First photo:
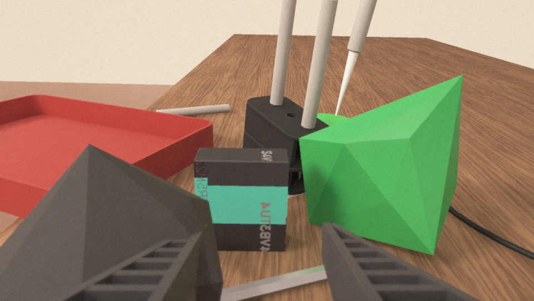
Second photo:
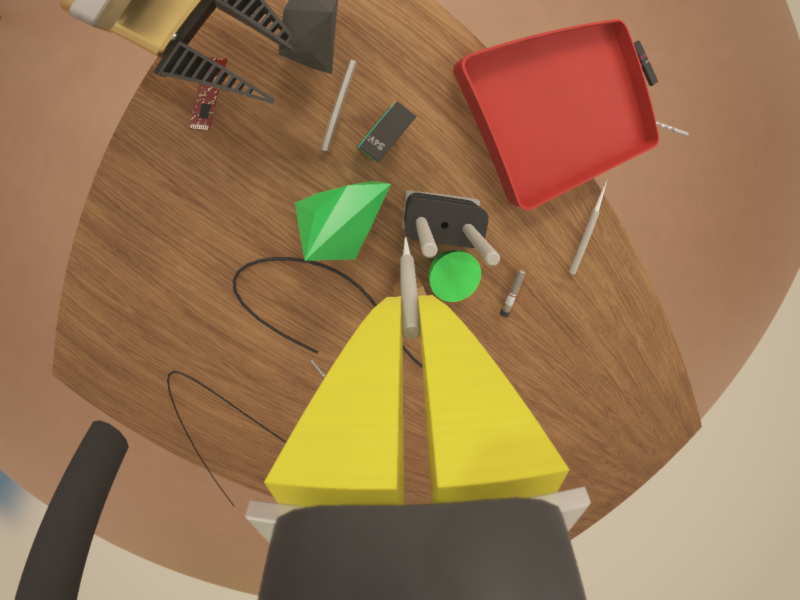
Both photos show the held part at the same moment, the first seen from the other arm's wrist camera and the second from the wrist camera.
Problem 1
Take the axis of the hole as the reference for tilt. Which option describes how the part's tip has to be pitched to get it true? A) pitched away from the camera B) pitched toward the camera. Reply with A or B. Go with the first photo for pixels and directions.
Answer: A
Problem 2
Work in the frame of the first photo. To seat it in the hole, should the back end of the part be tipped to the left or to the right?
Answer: left
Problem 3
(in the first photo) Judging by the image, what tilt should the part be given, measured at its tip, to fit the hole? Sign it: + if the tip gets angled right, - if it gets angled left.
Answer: 4°
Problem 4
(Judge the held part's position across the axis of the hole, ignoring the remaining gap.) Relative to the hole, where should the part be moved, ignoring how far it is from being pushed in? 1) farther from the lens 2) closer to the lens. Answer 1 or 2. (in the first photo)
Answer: 1
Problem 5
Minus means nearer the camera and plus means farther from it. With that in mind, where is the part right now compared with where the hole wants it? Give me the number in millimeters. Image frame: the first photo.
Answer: -15.4 mm
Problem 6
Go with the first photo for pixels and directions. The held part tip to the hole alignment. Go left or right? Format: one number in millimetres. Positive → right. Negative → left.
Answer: -28.6
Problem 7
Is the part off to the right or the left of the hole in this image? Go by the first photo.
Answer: The right
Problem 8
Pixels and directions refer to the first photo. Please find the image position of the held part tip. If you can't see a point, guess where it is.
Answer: (336, 115)
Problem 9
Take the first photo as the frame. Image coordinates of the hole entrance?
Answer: (291, 115)
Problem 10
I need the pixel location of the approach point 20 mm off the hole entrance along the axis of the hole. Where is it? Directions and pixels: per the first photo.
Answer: (295, 87)
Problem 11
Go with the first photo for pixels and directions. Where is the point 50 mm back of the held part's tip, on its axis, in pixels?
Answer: (359, 34)
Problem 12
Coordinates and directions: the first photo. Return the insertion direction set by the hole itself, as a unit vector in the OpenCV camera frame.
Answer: [-0.11, 0.87, 0.48]
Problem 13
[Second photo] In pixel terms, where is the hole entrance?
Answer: (444, 225)
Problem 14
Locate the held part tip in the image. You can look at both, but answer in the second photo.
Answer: (405, 237)
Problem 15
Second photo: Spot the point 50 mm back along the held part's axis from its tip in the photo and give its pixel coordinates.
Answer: (407, 266)
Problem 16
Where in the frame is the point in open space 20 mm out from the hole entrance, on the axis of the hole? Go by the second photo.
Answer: (448, 231)
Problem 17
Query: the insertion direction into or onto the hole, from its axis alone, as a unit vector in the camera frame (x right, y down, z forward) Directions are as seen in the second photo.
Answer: [0.00, -0.42, 0.91]
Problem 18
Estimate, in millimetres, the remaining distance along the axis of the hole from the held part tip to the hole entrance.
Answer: 11.6 mm
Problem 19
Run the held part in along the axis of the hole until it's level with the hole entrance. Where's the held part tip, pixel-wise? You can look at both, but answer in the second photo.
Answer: (405, 234)
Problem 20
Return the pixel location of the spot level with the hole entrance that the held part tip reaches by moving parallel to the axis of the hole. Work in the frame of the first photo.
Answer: (332, 131)
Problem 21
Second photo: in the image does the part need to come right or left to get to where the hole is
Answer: right
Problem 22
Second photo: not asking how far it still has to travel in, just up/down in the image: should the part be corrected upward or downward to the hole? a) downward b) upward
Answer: b
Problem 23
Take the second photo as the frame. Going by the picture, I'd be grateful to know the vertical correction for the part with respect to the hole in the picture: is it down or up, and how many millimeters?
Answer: Up, 7.6 mm
